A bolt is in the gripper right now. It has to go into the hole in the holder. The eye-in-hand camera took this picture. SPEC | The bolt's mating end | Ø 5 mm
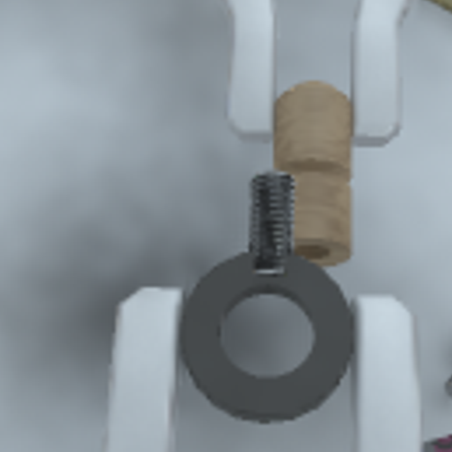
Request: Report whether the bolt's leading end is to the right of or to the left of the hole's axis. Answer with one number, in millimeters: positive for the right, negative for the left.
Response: -4.7
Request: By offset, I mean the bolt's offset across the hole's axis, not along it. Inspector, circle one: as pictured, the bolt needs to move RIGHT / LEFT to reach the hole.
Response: Right
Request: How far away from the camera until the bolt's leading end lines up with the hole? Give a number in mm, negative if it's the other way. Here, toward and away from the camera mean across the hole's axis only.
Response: 21.8
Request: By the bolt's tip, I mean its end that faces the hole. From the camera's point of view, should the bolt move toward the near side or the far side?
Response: Toward the far side.
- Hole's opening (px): [310, 253]
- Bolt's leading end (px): [273, 179]
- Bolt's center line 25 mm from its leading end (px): [264, 409]
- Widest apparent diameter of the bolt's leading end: 44 px
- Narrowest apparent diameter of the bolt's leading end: 20 px
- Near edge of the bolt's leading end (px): [272, 169]
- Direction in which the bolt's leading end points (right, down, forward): [0.03, -0.91, 0.40]
